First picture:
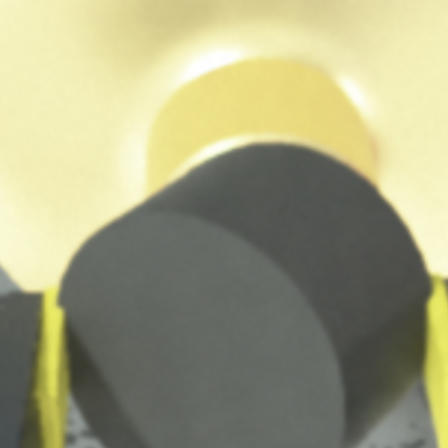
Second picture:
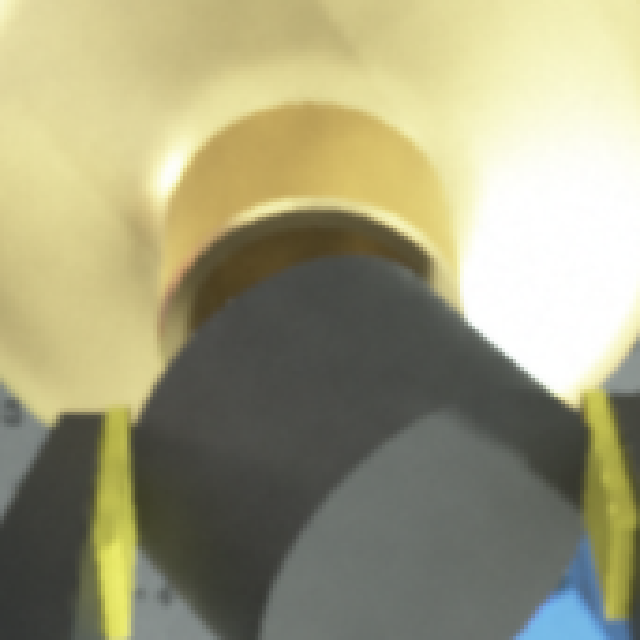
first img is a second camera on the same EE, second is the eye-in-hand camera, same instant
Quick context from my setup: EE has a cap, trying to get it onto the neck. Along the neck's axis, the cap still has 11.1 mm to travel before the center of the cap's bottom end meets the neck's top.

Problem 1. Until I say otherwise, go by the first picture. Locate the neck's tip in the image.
(267, 244)

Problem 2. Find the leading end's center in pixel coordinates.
(295, 286)

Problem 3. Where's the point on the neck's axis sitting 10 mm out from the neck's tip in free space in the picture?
(272, 293)

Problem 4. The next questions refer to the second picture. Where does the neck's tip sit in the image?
(314, 339)

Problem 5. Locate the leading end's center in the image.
(288, 423)

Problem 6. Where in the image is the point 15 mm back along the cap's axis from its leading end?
(390, 523)

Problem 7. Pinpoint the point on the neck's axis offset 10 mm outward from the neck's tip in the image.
(317, 401)

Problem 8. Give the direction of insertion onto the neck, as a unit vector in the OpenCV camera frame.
[-0.05, -0.57, 0.82]

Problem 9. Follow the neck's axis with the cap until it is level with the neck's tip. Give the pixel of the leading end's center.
(286, 354)

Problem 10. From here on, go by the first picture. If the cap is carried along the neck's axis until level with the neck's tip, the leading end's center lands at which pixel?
(288, 232)

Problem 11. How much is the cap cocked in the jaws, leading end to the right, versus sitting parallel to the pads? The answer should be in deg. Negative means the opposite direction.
+33

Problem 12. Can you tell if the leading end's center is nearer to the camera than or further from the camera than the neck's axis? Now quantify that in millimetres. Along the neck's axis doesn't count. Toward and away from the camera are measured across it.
nearer, 1.3 mm

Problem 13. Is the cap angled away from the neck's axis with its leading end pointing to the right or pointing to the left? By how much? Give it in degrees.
right, 32°

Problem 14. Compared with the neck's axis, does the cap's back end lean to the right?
no

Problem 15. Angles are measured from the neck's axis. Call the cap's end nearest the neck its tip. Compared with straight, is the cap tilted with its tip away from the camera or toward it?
It's tilted with its tip away from the camera.

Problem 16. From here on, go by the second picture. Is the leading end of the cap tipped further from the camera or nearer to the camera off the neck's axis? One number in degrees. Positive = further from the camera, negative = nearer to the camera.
-8

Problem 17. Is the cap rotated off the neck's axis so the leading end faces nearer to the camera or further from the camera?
nearer

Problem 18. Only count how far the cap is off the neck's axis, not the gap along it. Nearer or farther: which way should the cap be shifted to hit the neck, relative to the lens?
Nearer

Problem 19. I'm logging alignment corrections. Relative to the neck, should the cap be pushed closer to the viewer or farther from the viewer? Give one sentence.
It should be pushed closer to the viewer.
